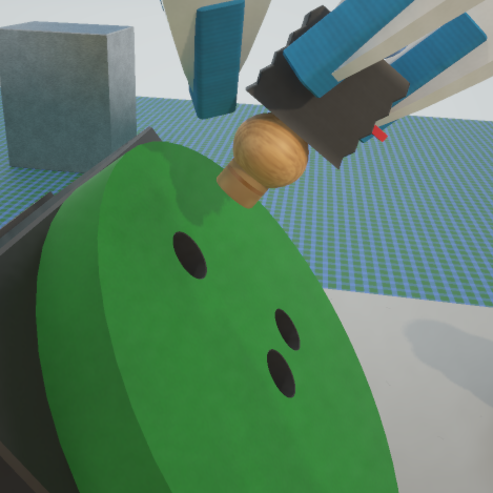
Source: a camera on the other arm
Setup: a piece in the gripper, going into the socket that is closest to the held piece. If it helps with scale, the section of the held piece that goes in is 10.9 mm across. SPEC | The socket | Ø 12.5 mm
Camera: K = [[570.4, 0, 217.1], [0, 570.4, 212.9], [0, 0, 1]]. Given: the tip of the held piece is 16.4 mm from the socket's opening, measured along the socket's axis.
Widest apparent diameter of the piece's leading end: 44 px
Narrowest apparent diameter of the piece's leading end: 9 px
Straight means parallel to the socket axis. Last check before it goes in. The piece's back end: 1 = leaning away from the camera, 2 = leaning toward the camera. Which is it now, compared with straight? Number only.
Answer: 1
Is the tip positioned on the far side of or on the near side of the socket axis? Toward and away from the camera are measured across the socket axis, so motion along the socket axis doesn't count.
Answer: Far side
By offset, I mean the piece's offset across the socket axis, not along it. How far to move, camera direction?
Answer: 3.1 mm toward the camera.
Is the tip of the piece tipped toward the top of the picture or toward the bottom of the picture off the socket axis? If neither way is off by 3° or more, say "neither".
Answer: Down
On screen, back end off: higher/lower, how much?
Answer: Higher, 17°
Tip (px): x=233, y=193
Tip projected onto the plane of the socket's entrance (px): x=179, y=227
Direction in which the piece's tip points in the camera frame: [-0.64, 0.73, 0.24]
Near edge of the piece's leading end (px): x=228, y=195
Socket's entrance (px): x=190, y=255
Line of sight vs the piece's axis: 79°
